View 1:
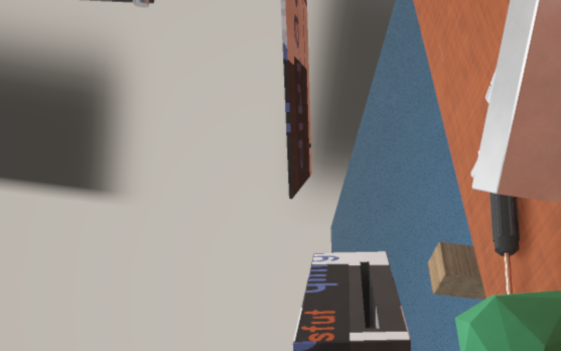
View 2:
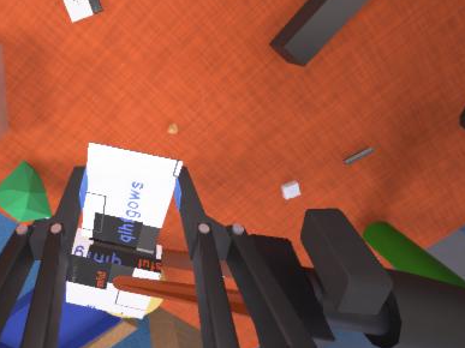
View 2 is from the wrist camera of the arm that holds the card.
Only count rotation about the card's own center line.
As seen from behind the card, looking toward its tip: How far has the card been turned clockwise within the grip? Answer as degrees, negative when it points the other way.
8
